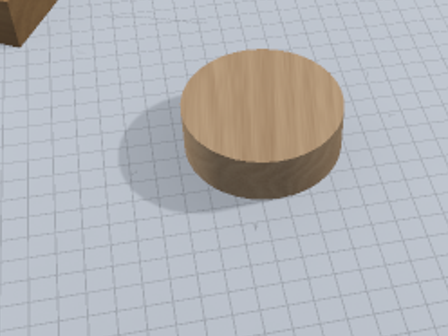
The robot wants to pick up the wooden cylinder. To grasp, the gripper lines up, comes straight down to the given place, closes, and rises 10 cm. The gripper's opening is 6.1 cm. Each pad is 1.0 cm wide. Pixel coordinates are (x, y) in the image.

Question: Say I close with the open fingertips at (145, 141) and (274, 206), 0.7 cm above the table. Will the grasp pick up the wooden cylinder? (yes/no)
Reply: no
